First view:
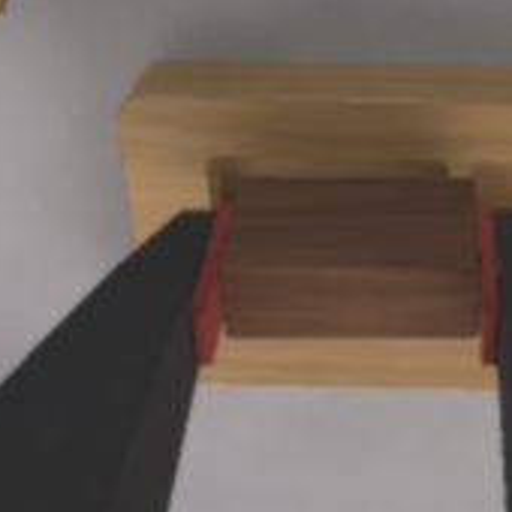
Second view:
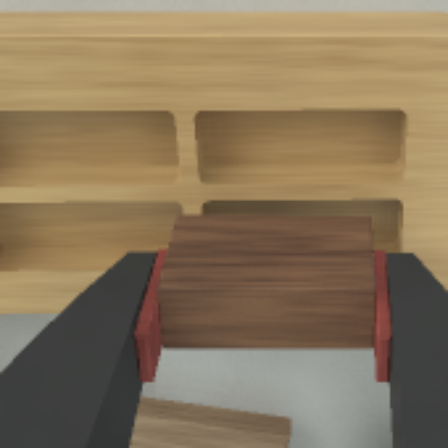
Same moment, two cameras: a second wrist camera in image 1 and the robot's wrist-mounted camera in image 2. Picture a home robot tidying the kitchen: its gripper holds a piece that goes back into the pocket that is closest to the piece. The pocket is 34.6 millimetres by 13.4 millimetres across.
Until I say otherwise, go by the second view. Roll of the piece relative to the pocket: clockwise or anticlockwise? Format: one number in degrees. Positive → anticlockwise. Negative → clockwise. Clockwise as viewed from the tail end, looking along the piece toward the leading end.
0
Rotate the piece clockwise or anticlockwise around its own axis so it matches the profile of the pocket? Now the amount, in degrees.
0 degrees
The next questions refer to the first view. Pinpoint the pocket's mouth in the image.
[328, 199]
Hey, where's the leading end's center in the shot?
[359, 211]
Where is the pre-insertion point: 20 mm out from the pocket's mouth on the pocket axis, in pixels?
[312, 276]
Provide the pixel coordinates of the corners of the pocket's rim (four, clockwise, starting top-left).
[204, 156], [448, 161], [447, 240], [213, 235]
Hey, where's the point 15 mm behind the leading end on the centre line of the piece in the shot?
[354, 270]
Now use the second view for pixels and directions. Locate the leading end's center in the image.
[275, 244]
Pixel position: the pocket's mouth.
[303, 234]
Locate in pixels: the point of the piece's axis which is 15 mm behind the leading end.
[270, 292]
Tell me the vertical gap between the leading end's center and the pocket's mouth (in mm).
3.4
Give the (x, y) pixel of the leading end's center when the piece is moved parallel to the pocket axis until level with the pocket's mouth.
[275, 234]
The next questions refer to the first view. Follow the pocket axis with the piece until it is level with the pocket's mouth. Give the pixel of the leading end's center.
[361, 199]
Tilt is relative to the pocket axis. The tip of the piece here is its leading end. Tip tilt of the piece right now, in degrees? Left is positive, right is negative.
+2°
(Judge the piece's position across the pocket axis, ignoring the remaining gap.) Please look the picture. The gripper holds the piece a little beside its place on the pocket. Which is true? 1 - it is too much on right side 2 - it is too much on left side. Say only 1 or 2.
1
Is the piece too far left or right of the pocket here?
right
